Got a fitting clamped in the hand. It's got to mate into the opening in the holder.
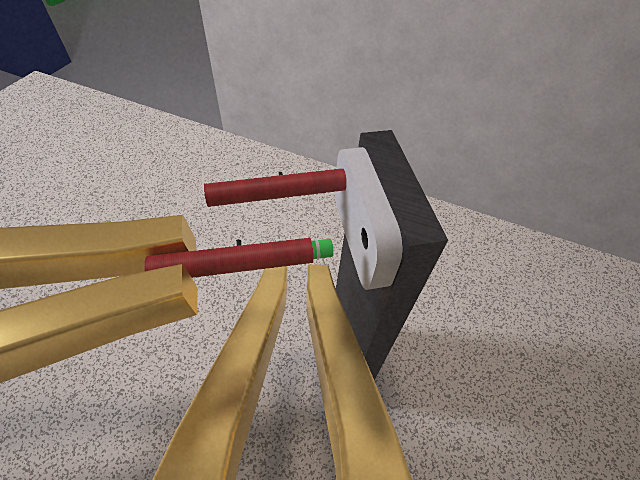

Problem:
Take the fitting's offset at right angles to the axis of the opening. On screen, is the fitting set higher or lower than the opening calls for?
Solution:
lower
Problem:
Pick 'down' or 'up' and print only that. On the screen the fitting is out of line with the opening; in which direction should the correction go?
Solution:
up
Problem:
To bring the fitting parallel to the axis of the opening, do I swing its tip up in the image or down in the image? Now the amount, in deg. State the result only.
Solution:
1.5° up
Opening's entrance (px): (364, 238)
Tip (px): (331, 247)
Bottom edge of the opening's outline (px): (366, 248)
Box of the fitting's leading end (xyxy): [329, 238, 333, 256]
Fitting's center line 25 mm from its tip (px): (248, 257)
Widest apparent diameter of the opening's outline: 21 px
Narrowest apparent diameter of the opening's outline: 6 px
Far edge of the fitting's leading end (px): (330, 247)
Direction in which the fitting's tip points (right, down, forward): [0.98, -0.11, 0.14]
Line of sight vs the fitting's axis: 80.1°
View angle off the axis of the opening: 74.1°
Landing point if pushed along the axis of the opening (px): (365, 242)
